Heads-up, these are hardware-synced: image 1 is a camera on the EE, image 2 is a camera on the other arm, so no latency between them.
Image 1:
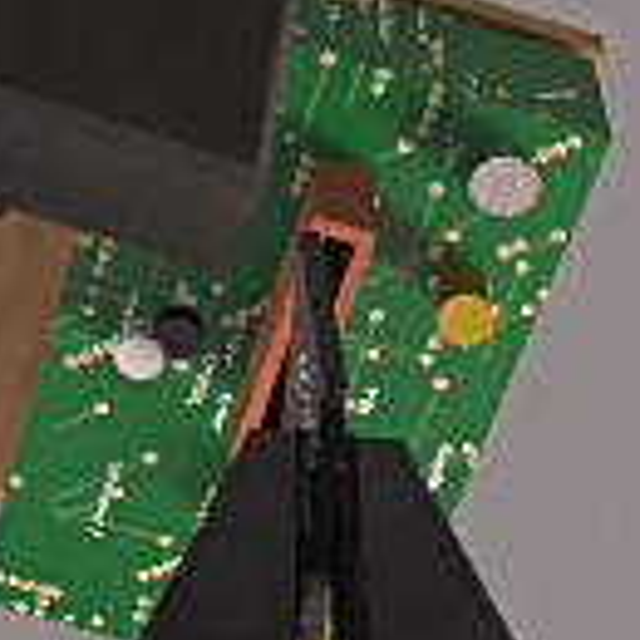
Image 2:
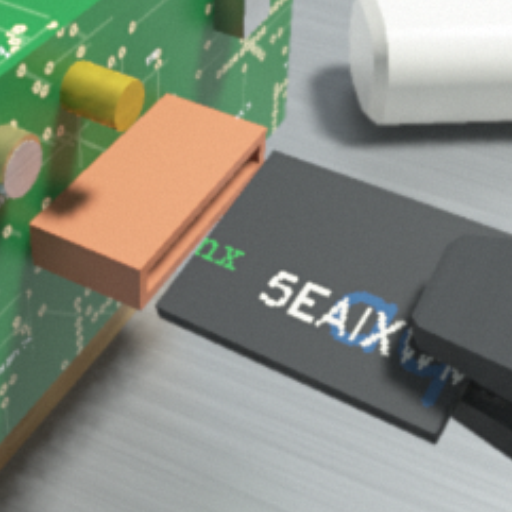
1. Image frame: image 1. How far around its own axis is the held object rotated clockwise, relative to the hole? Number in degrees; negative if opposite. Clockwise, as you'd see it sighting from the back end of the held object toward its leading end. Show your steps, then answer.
Across its leading end, its midline runs from [288, 349] to [310, 350]
Matched to the hole, that would run from [289, 347] to [310, 352]
So it's rolled about 13° anticlockwise
So: -13
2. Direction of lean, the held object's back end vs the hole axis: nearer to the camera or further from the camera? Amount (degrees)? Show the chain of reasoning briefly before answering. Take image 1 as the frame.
Leading end at [299, 349]
30 mm back along its center line: [322, 509]
If it were straight, that would be at [285, 529]
The difference has a component of 21.4 px nearer to the camera
At about 10.33 px/mm, that's 21.4 / 10.33 = 2.1 mm
Its back end leans asin(2.1 / 30) = 4° that way, so its leading end points further from the camera
So: 4 deg nearer
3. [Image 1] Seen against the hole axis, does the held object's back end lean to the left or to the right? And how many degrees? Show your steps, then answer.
Leading end at [299, 349]
30 mm back along its center line: [322, 509]
If it were straight, that would be at [285, 529]
The difference has a component of 35.2 px to the right
At about 12.43 px/mm, that's 35.2 / 12.43 = 2.8 mm
Its back end leans asin(2.8 / 30) = 5° that way, so its leading end points to the left
So: 5 deg right
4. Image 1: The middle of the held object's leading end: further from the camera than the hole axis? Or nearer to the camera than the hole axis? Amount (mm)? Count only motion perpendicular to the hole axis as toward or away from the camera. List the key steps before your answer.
Image 1: leading end at [299, 349], hole at [301, 351]
Image 2: leading end at [217, 229], hole at [207, 213]
Let g be the gap along the axis, d the offset away from image 1's camera, and s the offset to the right in image 1
s ≈ -0.2 mm
In image 1 it looks -0.2 mm out along the axis: 0.49 g + 0.87 d = -0.2
In image 2 it looks 1.6 mm out along the axis: 0.93 g + 0.19 d - 0.31 s = 1.6
Solving: g = 1.9 mm, d = -1.3 mm
So: 1.3 mm nearer
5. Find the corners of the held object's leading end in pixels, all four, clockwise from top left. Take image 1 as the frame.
[297, 230], [320, 231], [301, 462], [279, 461]
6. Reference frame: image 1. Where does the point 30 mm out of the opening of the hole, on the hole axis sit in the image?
[287, 529]
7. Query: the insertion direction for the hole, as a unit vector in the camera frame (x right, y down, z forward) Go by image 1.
[0.08, -0.49, 0.87]
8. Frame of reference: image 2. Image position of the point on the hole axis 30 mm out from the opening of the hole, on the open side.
[464, 312]
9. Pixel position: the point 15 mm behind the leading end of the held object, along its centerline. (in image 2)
[336, 277]
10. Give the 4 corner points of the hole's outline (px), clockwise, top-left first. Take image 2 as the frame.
[260, 144], [259, 163], [148, 292], [147, 271]
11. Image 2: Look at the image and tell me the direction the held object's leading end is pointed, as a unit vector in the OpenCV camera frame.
[-0.83, -0.26, 0.49]
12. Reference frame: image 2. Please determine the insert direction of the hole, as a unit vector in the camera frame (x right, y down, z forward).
[-0.88, -0.28, 0.38]
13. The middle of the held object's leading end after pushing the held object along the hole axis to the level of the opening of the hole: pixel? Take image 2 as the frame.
[202, 222]
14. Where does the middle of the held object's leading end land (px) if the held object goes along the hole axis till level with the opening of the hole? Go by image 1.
[300, 339]
